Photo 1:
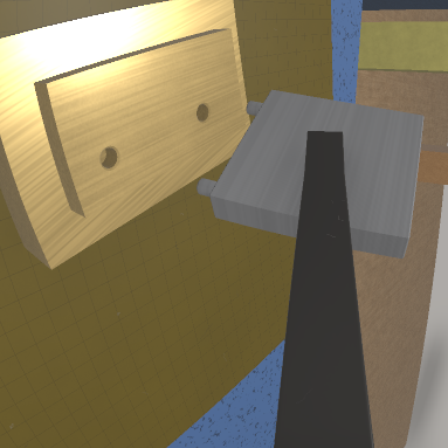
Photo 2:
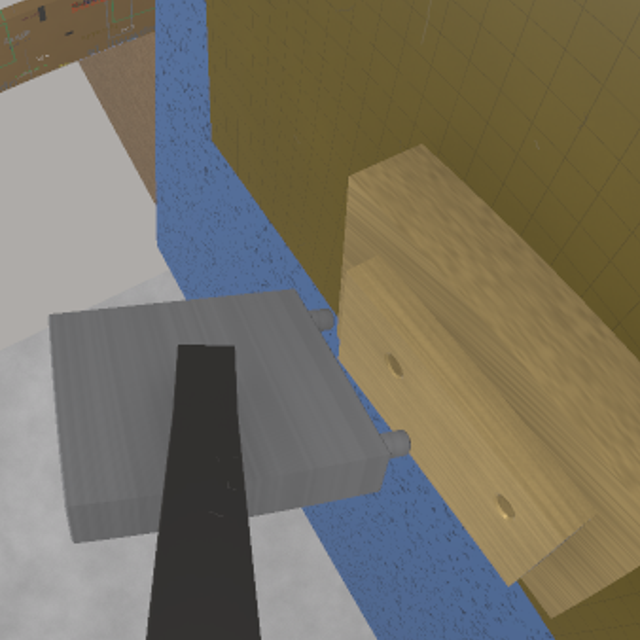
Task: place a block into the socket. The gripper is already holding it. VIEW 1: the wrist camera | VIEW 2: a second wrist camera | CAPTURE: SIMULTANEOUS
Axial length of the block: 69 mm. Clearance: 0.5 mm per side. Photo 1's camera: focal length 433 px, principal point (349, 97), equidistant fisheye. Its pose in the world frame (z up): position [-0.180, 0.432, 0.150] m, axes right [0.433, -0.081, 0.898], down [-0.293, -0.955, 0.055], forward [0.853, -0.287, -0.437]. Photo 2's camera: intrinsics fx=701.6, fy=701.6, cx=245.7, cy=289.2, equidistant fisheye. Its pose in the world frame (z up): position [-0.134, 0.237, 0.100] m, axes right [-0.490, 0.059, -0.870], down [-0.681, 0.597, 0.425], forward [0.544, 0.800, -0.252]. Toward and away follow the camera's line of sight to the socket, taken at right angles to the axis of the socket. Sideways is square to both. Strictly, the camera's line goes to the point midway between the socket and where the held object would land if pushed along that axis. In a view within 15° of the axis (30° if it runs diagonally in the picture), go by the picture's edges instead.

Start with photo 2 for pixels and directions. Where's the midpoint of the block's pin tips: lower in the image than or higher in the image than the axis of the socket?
higher
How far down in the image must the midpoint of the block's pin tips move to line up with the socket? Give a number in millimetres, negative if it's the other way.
22
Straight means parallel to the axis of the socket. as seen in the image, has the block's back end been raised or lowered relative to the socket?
it's been raised.
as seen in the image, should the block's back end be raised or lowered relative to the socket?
it should be lowered.
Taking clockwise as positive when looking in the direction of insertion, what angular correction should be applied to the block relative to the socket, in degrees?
16°
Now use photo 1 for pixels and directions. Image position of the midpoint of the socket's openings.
(160, 133)
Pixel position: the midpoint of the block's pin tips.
(225, 142)
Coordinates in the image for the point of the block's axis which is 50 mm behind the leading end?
(361, 170)
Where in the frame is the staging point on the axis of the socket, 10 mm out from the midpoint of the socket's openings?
(179, 136)
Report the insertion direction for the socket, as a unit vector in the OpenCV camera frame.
[-0.90, -0.06, 0.44]
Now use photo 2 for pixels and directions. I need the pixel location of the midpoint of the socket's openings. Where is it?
(447, 434)
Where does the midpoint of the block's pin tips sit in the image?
(365, 374)
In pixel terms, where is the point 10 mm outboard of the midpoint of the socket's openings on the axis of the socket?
(413, 456)
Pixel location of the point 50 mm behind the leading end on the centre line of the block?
(145, 405)
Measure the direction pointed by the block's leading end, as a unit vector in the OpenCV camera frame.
[0.96, -0.10, 0.25]
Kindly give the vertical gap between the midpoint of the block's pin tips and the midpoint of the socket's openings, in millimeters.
11 mm
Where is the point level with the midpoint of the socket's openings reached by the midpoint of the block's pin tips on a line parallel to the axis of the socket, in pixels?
(404, 352)
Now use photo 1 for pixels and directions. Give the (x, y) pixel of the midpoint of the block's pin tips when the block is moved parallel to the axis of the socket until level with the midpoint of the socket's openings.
(204, 139)
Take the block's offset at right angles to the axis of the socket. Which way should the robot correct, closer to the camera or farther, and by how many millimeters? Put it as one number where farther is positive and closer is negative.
-22 mm
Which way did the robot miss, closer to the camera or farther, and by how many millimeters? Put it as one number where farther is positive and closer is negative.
+22 mm
